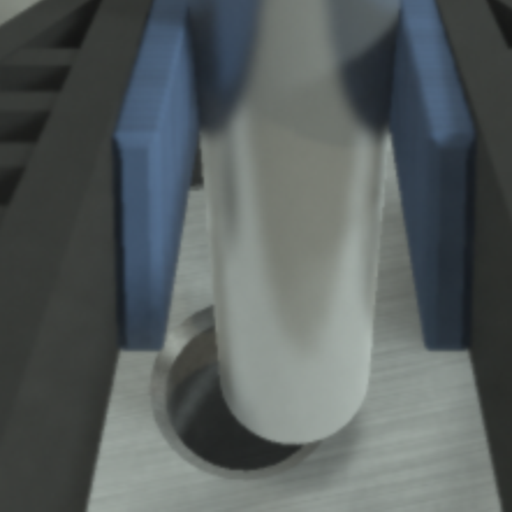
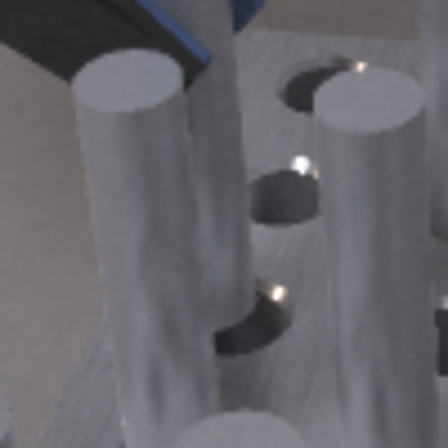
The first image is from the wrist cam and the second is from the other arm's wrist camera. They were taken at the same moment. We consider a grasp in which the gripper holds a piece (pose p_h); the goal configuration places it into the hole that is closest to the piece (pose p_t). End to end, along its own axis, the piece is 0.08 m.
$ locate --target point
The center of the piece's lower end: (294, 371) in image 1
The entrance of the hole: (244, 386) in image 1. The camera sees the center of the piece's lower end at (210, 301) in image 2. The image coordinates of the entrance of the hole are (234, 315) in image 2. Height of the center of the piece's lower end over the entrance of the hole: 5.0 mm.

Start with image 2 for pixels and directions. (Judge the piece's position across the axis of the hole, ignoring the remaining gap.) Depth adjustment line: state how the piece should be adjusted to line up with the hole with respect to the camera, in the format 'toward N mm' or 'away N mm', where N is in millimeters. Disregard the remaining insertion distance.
away 2.8 mm

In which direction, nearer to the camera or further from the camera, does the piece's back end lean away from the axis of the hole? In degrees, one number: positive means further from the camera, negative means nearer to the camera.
1
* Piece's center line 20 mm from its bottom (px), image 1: (294, 245)
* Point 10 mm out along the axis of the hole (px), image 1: (244, 330)
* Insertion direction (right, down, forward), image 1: [-0.02, 0.62, 0.78]
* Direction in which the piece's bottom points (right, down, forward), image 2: [0.03, 0.88, 0.48]
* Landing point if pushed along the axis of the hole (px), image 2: (214, 332)
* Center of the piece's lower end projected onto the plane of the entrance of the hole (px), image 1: (292, 398)

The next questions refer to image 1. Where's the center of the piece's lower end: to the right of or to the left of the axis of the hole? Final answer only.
Right
